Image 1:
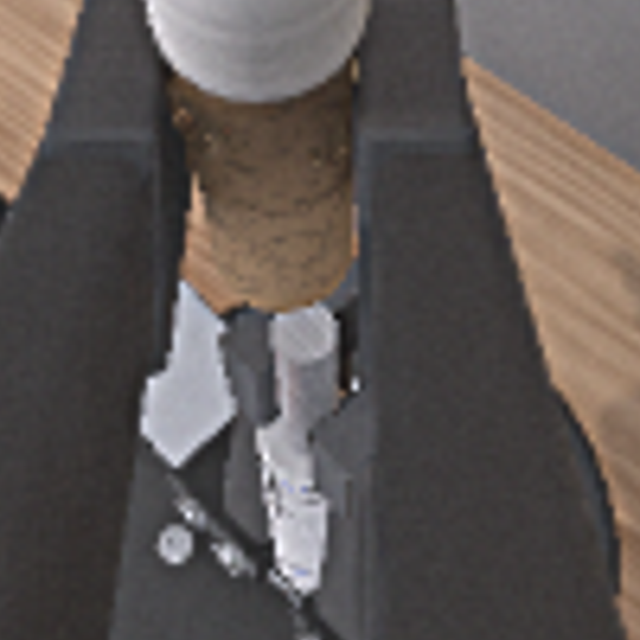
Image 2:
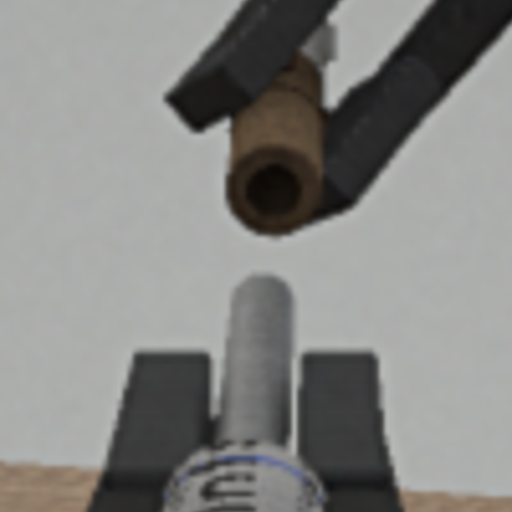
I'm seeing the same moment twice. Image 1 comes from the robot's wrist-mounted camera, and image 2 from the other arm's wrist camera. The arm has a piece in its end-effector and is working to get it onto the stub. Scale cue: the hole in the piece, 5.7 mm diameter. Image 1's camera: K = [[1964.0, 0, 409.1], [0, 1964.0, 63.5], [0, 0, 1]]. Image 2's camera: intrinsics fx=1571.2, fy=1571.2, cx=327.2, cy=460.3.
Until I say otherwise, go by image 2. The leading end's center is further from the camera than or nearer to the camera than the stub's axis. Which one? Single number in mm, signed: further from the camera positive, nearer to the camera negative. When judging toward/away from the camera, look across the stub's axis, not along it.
-1.7

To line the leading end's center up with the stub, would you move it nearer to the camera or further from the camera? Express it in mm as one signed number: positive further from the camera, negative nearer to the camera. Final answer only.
1.7

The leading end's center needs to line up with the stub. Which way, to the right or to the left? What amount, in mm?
0.1 mm left

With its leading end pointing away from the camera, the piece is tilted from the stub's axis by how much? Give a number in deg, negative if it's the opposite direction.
0
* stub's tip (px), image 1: (304, 331)
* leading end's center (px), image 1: (283, 246)
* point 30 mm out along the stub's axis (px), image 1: (297, 214)
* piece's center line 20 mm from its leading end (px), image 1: (273, 145)
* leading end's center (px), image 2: (273, 191)
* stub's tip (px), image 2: (263, 302)
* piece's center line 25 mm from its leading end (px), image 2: (277, 126)
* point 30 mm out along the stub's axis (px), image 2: (271, 198)
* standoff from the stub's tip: 27.0 mm
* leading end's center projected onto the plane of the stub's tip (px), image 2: (266, 284)
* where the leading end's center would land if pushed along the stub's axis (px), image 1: (291, 346)
